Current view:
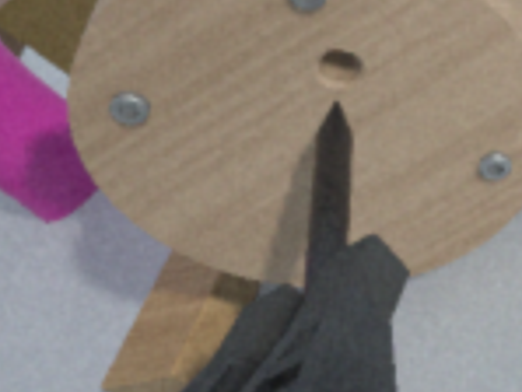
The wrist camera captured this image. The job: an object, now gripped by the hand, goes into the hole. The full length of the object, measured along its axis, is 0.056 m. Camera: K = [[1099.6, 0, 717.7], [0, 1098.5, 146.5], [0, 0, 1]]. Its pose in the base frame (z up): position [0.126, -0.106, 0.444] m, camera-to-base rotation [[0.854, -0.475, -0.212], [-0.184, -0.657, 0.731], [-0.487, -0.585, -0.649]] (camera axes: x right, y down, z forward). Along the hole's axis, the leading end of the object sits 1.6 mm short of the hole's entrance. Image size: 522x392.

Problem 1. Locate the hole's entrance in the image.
(339, 69)
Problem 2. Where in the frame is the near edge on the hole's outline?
(341, 53)
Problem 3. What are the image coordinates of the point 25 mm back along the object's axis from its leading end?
(328, 231)
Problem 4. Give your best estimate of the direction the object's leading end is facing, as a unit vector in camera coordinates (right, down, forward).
[-0.20, -0.68, 0.71]
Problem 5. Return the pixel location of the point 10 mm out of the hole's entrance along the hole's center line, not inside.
(334, 115)
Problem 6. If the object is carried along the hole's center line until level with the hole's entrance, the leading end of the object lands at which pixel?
(337, 95)
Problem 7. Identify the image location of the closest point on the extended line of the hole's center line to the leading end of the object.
(338, 76)
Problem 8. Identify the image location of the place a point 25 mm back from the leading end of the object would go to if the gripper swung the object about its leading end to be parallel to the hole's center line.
(322, 228)
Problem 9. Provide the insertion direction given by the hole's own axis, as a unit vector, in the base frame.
[0.00, 1.00, 0.00]
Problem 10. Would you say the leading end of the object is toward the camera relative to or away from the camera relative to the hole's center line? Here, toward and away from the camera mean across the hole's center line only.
Away
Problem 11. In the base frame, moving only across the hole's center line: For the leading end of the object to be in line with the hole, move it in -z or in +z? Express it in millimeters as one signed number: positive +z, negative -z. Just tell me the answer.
3.2
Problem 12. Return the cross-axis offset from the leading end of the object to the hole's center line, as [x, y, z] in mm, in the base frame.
[3.2, 0.0, 3.2]
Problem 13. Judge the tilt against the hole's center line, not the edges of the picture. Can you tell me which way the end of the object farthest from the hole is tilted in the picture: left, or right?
Right
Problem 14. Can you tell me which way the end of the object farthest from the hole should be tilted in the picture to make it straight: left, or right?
Left
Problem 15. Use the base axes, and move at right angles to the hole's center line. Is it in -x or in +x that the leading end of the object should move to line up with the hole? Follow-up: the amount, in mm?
+x, 3.2 mm
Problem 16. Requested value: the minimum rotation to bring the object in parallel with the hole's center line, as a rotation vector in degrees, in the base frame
[-2, 0, 0]
